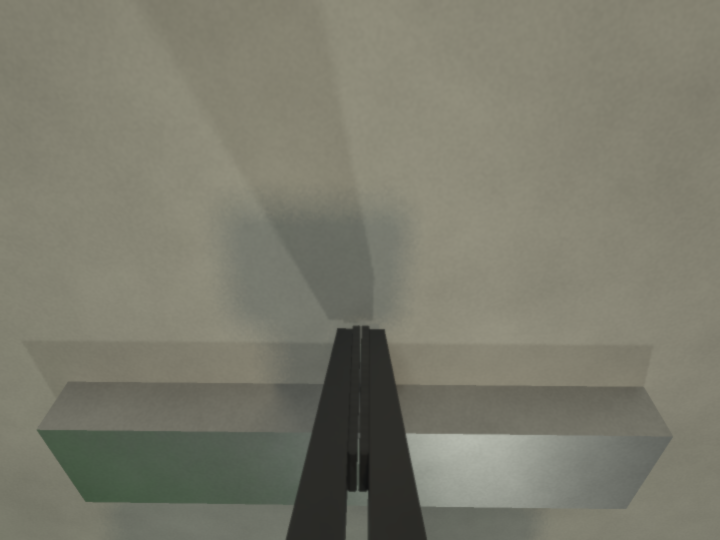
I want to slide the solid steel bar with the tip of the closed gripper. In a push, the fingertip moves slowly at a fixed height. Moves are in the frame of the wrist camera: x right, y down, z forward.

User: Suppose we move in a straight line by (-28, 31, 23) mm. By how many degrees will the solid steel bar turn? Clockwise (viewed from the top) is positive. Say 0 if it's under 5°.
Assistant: -16

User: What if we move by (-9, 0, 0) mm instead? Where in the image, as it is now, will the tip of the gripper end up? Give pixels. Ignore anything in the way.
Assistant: (319, 345)

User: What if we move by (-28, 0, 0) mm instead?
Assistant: (239, 345)
